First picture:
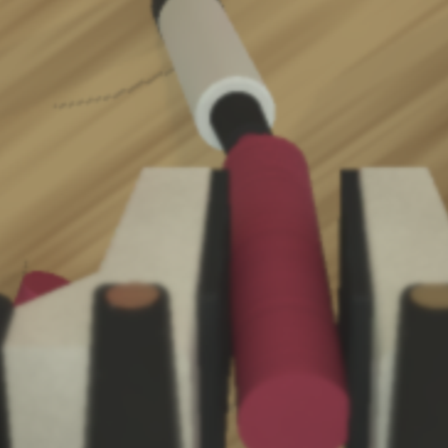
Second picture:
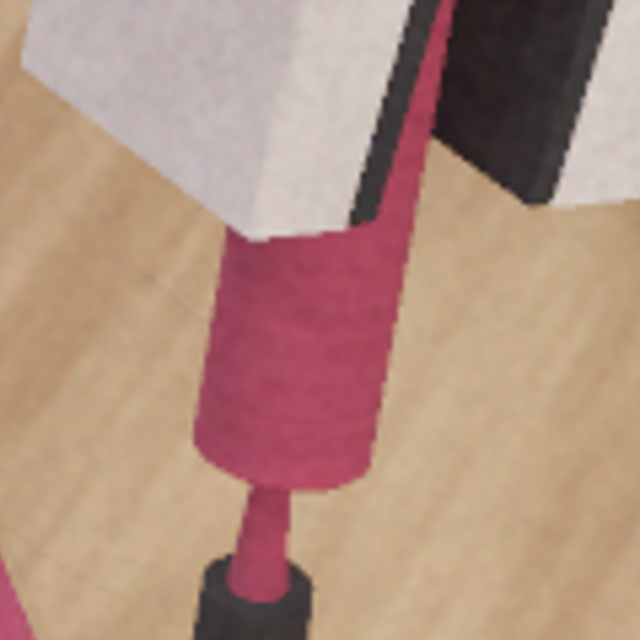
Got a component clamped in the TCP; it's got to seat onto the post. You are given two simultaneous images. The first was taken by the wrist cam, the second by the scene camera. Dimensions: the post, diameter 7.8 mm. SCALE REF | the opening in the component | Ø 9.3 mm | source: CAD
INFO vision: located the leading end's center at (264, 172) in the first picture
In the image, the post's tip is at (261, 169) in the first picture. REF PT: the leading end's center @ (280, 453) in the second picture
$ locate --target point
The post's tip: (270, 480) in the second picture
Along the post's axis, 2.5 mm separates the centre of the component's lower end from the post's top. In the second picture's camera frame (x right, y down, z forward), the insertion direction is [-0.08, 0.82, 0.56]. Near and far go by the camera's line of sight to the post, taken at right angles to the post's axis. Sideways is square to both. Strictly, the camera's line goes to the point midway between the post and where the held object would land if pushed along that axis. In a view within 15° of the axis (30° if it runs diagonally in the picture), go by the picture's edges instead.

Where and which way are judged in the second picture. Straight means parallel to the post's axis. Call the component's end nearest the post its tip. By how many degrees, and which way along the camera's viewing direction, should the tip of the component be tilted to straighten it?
8° away from the camera

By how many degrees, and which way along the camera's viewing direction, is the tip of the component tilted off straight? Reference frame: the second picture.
8° toward the camera

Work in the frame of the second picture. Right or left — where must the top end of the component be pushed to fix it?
It must be pushed to the left.

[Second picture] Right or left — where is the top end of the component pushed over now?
It is pushed over to the right.
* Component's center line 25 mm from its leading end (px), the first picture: (277, 278)
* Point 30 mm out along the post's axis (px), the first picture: (310, 276)
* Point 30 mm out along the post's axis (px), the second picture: (323, 64)
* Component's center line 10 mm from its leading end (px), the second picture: (306, 306)
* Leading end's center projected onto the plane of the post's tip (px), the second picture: (276, 486)
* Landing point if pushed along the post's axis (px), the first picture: (261, 165)

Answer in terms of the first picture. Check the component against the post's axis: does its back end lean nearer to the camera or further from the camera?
Further

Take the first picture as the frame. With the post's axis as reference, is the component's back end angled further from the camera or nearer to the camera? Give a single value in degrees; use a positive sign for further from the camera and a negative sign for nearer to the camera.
+2
